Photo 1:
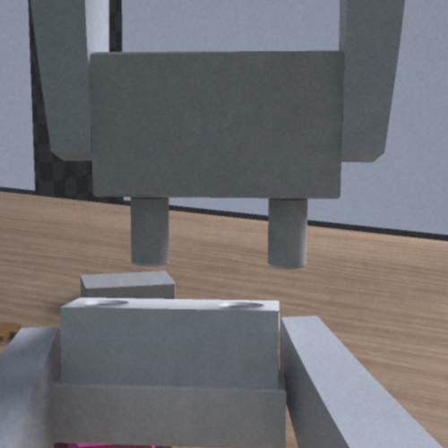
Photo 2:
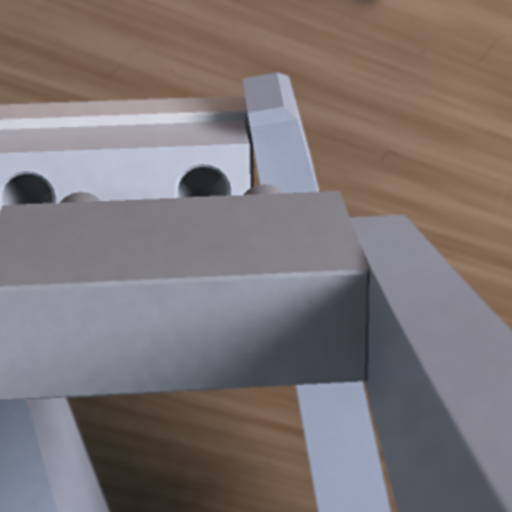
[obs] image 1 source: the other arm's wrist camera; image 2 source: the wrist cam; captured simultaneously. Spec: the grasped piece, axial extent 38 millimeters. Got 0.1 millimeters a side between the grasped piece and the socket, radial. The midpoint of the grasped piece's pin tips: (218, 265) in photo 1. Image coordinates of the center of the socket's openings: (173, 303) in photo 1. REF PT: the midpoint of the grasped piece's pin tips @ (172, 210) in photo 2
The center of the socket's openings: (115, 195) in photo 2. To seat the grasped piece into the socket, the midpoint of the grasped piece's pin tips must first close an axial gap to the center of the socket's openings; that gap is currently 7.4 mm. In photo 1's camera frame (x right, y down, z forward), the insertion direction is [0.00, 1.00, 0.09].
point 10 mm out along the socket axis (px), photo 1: (173, 251)
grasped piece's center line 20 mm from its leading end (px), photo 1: (218, 158)
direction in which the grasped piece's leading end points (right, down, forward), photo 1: [0.00, 0.99, 0.16]
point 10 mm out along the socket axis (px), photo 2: (112, 216)
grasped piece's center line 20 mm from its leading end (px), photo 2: (175, 269)
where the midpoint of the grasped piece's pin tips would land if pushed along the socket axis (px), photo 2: (172, 194)
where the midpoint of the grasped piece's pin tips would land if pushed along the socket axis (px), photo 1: (217, 304)
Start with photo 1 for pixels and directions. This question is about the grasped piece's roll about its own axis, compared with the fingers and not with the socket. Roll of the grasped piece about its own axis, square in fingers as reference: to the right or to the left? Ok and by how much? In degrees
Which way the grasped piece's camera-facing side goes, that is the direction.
0°
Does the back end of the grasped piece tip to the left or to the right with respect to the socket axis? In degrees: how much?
0°
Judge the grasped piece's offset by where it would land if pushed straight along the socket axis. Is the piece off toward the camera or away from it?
toward
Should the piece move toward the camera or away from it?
away
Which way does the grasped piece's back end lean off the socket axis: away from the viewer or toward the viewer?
toward
